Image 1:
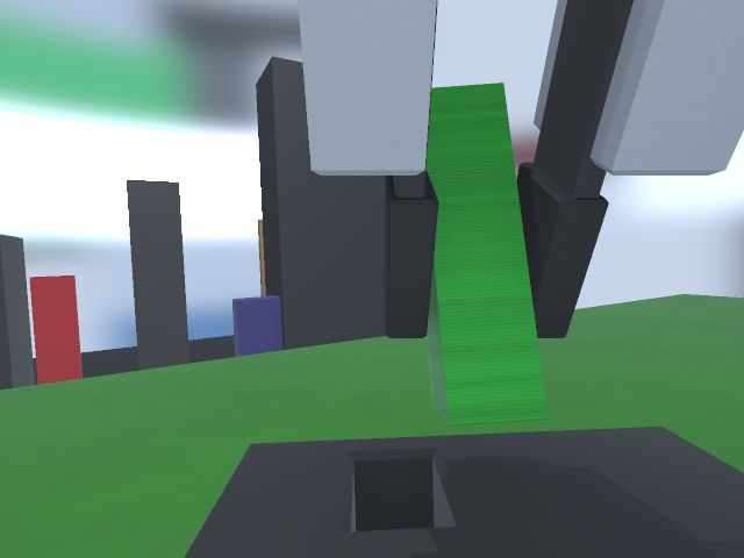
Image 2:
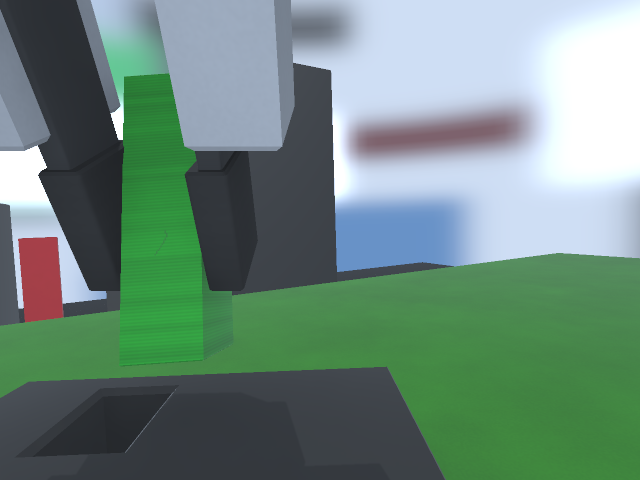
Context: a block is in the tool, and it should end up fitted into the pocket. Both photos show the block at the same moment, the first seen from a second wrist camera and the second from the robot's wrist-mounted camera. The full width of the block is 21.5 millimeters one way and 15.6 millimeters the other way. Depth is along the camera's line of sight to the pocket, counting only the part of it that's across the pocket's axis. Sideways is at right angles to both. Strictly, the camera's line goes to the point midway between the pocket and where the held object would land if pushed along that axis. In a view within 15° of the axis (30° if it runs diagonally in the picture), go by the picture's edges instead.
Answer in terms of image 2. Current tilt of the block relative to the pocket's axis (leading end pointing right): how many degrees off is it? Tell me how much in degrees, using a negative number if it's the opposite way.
-4
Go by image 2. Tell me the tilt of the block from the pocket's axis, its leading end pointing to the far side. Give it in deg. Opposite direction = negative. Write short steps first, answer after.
If it were straight, the block would be seen about 71° from end-on
It's seen about 83° from end-on
Its rear end leans 83 - 71 = 12° to the far side, so its leading end points to the near side
Final answer: -12
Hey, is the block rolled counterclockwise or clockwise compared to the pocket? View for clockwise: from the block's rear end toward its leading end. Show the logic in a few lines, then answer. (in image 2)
Across its leading end, its midline runs from (148,356) to (220,351)
Matched to the pocket, that would run from (147,356) to (220,351)
So it's rolled about 2° clockwise
Final answer: clockwise
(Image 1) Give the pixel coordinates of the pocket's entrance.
(397,482)
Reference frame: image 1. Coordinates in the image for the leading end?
(481,411)
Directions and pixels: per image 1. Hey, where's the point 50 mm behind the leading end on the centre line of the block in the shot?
(454,156)
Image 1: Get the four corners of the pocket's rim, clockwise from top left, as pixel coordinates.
(353,454), (432,451), (457,520), (350,525)
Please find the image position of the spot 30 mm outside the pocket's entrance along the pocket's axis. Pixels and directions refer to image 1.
(393,320)
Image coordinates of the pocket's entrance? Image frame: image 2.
(110,415)
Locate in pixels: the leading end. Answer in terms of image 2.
(184,354)
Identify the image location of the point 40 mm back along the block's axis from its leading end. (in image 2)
(182,175)
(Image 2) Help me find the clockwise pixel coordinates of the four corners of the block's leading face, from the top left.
(119,366), (170,348), (233,344), (203,360)
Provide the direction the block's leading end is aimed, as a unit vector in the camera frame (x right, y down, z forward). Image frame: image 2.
[0.07, 0.99, -0.15]
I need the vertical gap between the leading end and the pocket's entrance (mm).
12.4 mm
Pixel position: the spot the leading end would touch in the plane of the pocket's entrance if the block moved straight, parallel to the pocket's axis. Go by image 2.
(187,410)
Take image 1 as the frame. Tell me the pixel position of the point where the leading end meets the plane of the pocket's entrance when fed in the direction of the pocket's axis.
(482,476)
